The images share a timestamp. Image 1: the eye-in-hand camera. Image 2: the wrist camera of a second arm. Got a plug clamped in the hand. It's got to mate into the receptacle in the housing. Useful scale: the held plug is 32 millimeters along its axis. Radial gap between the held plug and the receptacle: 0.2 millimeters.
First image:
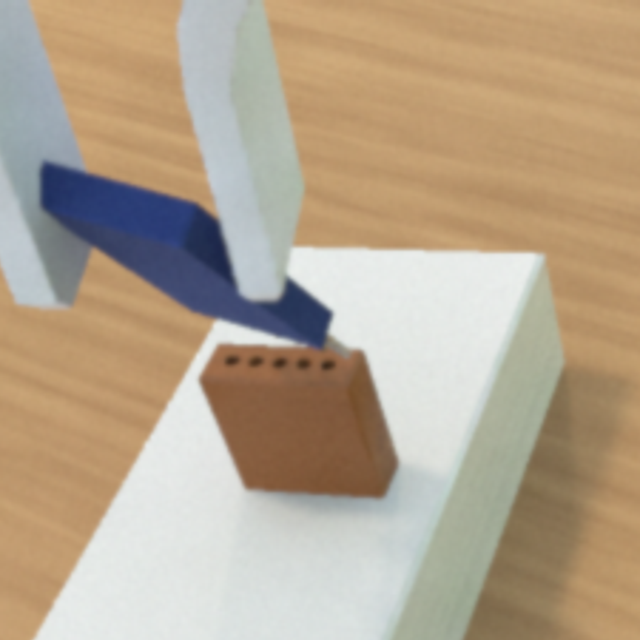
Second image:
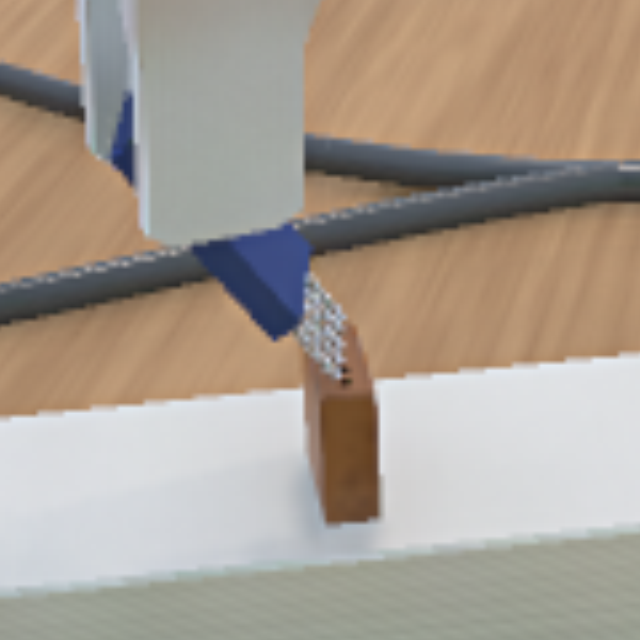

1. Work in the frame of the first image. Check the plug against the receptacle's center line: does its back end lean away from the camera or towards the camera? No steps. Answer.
Towards
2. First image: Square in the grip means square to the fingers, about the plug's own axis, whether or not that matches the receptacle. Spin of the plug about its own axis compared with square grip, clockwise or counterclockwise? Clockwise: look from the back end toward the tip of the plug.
Clockwise
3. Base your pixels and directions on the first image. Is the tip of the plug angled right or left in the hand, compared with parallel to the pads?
Right
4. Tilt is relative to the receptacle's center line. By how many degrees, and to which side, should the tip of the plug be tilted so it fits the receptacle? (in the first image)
18° to the left
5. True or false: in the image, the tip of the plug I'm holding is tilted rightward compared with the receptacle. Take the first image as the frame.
True
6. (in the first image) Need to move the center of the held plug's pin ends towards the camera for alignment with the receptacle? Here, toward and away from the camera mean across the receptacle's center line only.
No
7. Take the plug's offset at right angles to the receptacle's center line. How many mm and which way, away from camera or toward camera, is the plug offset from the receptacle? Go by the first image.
2 mm toward the camera.
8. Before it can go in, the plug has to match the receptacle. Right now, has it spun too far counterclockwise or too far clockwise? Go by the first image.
clockwise
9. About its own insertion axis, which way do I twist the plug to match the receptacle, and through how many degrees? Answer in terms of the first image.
Counterclockwise, through 13 degrees.
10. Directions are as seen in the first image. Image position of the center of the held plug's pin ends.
(300, 339)
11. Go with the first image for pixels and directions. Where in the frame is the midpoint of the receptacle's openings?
(279, 362)
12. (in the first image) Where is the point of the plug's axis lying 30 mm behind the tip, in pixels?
(127, 214)
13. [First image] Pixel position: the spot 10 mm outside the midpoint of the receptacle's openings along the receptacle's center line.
(246, 273)
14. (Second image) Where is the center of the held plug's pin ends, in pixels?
(340, 347)
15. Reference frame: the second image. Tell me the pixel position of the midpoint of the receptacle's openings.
(337, 358)
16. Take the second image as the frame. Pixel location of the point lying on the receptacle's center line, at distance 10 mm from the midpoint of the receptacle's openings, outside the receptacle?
(333, 268)
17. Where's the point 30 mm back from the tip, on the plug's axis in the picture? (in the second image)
(147, 129)
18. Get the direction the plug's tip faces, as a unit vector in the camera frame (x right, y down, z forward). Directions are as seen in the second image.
[0.63, 0.66, 0.42]
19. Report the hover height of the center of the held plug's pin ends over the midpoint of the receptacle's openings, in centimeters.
0.3 cm
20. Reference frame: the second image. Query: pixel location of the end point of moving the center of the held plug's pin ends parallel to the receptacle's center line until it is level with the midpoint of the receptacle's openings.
(341, 372)
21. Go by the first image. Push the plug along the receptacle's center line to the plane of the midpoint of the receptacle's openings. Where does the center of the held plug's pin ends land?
(308, 363)
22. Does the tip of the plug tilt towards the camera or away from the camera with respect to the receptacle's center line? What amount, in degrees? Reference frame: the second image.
Away, 4°
